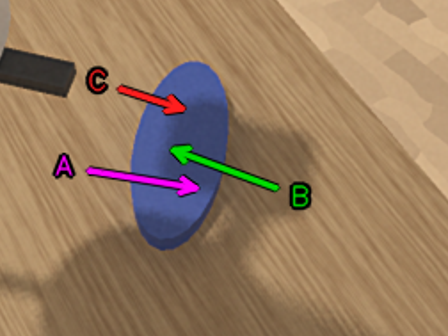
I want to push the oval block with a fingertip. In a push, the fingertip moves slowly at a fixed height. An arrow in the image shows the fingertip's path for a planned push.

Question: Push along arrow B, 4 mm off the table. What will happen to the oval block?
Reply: It slides along with almost no turn.
